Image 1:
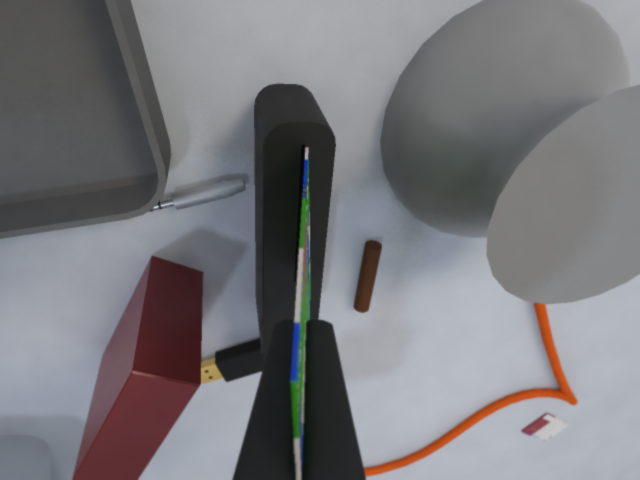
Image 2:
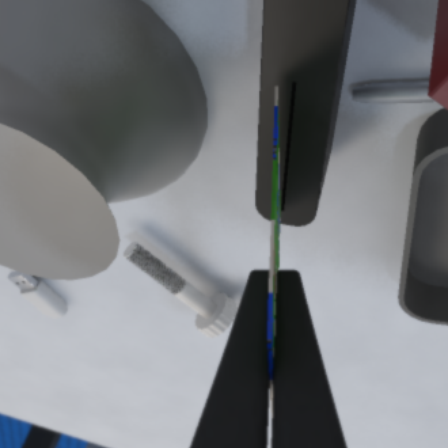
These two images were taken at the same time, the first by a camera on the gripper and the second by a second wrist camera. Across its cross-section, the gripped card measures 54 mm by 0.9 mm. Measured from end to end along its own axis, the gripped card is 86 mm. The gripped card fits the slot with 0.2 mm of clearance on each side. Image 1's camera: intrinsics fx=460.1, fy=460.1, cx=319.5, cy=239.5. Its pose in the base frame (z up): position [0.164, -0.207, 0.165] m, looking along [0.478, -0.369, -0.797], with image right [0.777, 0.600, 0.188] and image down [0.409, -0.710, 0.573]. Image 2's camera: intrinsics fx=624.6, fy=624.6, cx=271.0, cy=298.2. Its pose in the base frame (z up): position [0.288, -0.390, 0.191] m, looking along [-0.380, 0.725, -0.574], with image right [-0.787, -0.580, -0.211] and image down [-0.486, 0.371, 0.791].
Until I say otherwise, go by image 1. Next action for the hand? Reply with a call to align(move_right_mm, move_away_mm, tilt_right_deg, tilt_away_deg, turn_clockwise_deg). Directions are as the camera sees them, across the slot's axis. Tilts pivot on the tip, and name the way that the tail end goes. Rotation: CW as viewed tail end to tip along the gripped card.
align(-2.7, -0.6, 10, 3, 4)
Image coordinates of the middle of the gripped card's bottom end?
[308, 222]
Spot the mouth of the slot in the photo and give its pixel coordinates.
[299, 219]
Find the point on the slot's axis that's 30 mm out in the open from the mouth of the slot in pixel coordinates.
[315, 276]
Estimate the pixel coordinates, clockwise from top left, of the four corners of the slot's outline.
[301, 147], [305, 147], [297, 278], [294, 279]
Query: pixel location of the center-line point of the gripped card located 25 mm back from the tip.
[306, 269]
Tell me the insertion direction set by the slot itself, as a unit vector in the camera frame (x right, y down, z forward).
[-0.19, -0.57, 0.80]
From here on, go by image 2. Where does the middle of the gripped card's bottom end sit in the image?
[278, 156]
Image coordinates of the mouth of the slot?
[287, 153]
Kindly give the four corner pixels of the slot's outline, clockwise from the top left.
[292, 84], [296, 85], [284, 209], [280, 208]
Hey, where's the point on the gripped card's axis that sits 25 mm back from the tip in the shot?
[276, 213]
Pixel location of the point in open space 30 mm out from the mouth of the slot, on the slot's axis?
[268, 219]
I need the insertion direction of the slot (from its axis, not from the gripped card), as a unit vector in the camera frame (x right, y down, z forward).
[0.21, -0.79, 0.57]
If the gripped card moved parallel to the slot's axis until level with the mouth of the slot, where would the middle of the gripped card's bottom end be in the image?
[279, 152]
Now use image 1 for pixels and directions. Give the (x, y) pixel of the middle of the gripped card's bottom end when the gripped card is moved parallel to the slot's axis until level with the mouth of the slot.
[307, 218]
